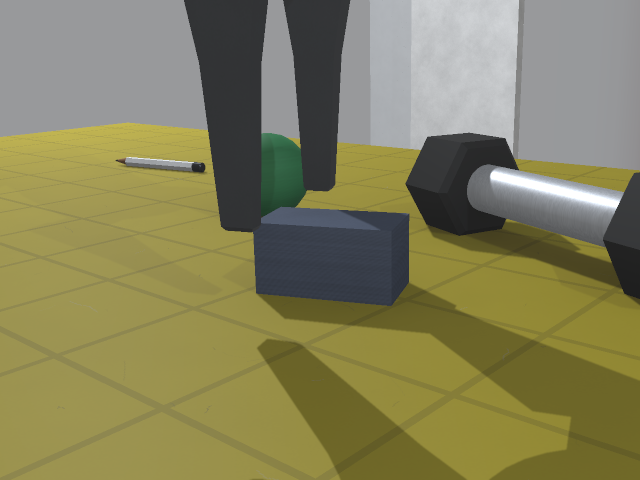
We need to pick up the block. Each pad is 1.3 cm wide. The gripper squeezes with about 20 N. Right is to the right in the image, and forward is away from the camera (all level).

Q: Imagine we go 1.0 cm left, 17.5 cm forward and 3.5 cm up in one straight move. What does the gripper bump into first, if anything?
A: Nothing
